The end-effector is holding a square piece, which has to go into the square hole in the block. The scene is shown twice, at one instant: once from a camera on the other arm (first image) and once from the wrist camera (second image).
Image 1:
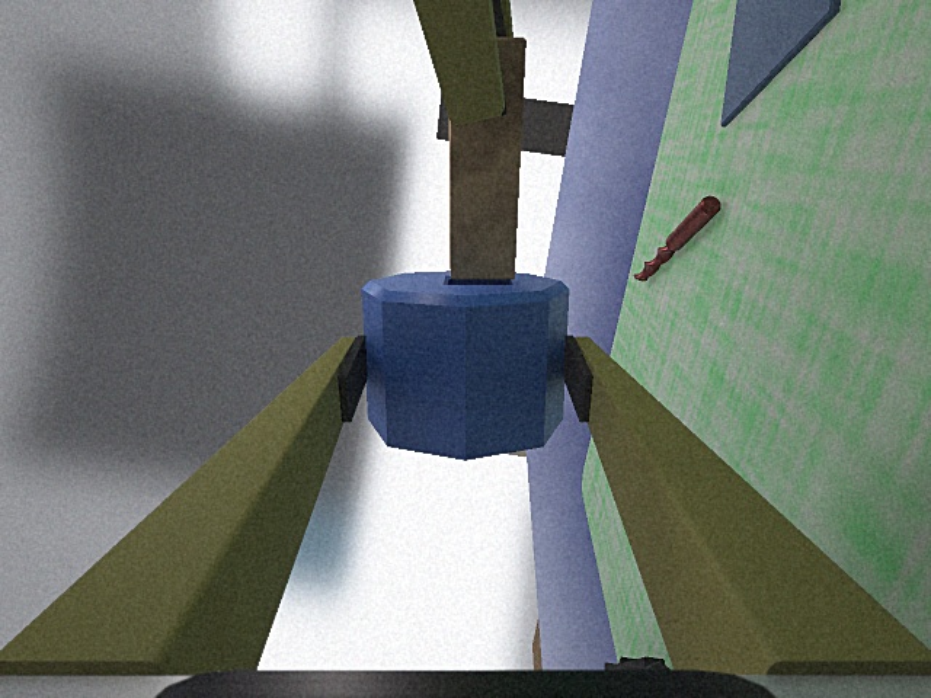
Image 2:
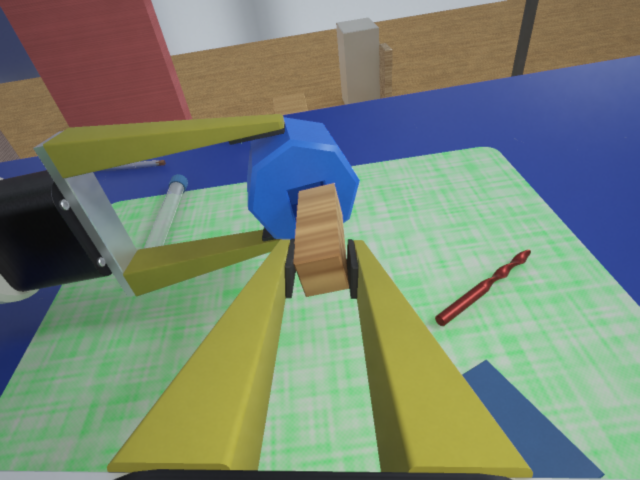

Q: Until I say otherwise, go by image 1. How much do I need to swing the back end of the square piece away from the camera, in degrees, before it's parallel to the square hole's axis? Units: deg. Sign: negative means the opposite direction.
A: 9.5
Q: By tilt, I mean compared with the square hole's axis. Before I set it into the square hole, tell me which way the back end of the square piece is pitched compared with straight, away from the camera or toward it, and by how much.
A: Toward the camera by 9.5°
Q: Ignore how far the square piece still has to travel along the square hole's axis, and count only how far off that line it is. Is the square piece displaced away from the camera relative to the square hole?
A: Yes
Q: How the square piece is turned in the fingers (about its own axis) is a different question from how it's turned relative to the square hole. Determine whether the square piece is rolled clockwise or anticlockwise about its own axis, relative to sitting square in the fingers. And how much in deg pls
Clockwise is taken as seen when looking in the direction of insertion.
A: anticlockwise, 14.8 degrees
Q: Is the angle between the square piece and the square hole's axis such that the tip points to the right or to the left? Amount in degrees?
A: left, 0.8 degrees
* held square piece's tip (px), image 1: (480, 271)
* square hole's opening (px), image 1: (480, 280)
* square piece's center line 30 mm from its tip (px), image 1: (483, 151)
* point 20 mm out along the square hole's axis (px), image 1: (480, 199)
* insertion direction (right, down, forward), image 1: [0.00, 0.96, 0.27]
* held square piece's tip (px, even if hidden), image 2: (320, 202)
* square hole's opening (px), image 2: (309, 203)
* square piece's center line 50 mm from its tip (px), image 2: (321, 270)
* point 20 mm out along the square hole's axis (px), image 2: (316, 224)
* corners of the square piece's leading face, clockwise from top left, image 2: (300, 191), (333, 183), (340, 212), (309, 219)
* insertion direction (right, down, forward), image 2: [-0.17, -0.54, 0.83]
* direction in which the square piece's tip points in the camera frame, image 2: [-0.01, -0.58, 0.81]
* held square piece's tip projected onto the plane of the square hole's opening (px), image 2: (320, 200)
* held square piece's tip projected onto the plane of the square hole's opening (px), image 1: (480, 277)
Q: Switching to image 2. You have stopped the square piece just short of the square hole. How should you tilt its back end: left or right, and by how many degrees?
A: Right, 9.5°
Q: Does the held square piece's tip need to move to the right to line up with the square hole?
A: no
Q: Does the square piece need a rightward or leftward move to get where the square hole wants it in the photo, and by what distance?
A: Leftward, 5.1 mm
